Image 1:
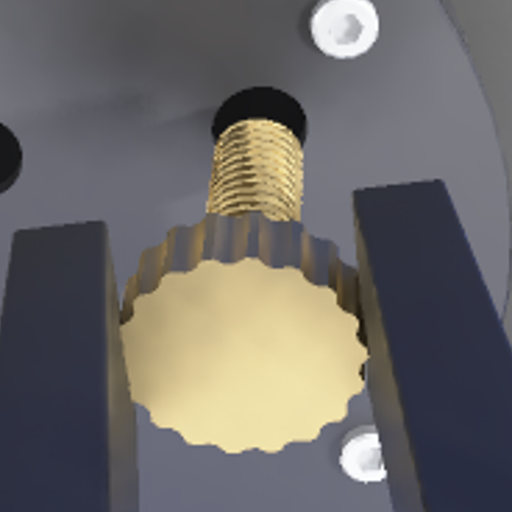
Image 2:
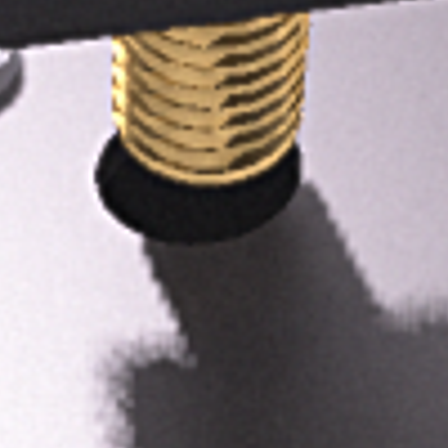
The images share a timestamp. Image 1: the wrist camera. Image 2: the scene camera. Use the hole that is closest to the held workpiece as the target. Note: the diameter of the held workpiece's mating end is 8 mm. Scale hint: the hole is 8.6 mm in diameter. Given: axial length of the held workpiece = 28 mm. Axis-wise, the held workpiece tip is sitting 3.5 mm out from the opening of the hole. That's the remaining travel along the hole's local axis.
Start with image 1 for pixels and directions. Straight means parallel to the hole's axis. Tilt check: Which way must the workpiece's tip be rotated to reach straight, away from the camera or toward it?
The tip must be rotated 5° away from the camera.
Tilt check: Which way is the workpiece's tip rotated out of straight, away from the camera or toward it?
The tip is rotated 5° toward the camera.
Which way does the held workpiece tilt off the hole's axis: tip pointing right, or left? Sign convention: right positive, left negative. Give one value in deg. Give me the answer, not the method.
7
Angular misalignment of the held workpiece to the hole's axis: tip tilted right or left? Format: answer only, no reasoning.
Right
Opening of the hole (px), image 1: (259, 129)
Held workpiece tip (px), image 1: (258, 154)
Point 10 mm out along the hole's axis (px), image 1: (268, 184)
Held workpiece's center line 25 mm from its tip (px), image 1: (243, 336)
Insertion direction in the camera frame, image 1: [-0.08, -0.47, 0.88]
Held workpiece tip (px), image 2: (207, 114)
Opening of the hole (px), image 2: (198, 170)
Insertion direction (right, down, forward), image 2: [0.04, 0.80, 0.60]
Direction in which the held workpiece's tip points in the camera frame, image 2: [-0.07, 0.73, 0.69]
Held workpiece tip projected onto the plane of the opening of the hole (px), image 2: (212, 175)
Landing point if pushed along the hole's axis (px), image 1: (255, 135)
